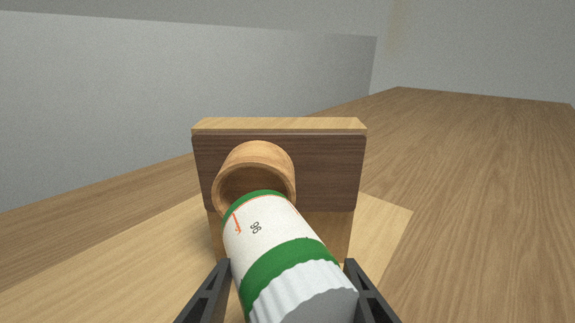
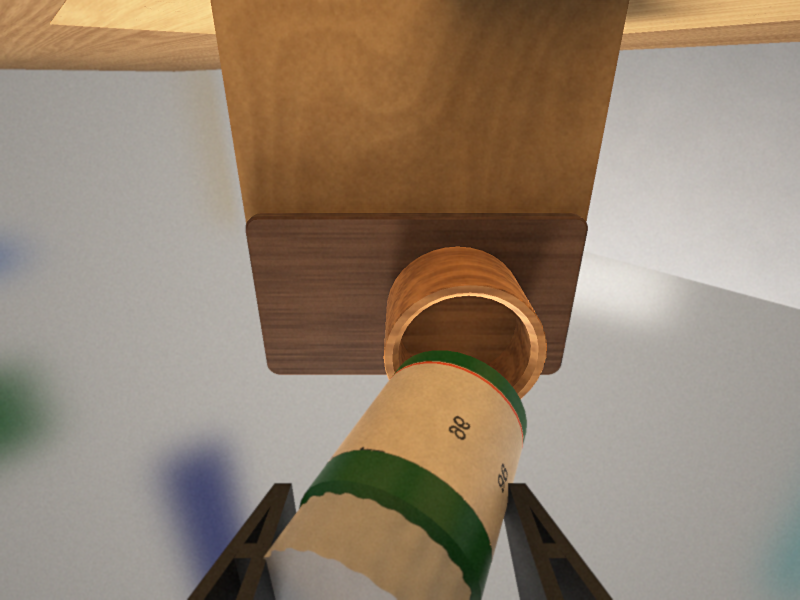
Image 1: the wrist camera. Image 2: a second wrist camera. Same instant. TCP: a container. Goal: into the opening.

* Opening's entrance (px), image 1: (253, 199)
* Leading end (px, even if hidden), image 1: (257, 220)
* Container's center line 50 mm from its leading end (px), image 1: (297, 297)
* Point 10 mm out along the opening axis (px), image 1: (251, 208)
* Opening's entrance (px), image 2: (465, 358)
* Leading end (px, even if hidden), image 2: (456, 406)
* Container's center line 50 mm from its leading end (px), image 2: (381, 560)
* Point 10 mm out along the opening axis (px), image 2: (469, 376)
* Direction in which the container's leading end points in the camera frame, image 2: [0.41, -0.43, 0.80]
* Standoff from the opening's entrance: 22.4 mm
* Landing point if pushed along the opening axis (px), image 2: (449, 362)
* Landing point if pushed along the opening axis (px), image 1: (261, 196)
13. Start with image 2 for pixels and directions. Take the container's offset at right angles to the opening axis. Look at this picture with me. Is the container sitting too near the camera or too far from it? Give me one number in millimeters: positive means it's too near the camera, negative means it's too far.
-0.6 mm
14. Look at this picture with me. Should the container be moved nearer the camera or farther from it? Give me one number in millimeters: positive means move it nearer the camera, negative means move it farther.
+0.6 mm
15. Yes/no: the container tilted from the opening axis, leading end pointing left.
No
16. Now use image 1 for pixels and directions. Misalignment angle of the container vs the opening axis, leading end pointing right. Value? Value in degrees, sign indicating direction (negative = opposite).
-23
